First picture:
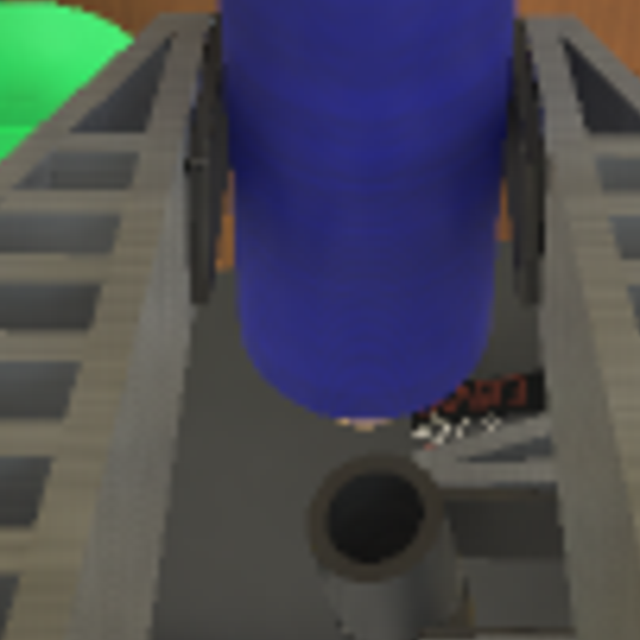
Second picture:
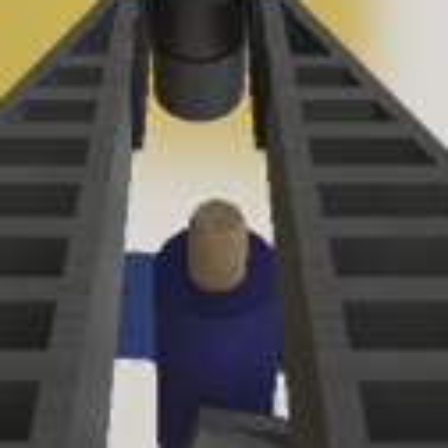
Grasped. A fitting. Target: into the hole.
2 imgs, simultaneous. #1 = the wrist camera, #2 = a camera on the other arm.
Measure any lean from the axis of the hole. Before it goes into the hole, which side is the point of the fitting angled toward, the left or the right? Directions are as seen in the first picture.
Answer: It's angled toward the left.
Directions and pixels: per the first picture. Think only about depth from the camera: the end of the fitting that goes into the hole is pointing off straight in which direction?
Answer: Away from the camera
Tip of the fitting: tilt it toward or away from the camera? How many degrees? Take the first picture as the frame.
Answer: Toward, 3.0°
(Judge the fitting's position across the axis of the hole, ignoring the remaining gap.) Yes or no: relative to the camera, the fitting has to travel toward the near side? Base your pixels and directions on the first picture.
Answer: No
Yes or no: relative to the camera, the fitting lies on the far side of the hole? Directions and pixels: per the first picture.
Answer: No
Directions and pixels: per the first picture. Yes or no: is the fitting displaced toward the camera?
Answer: Yes
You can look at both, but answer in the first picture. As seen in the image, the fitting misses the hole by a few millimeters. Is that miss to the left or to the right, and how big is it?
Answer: To the right, 3 mm
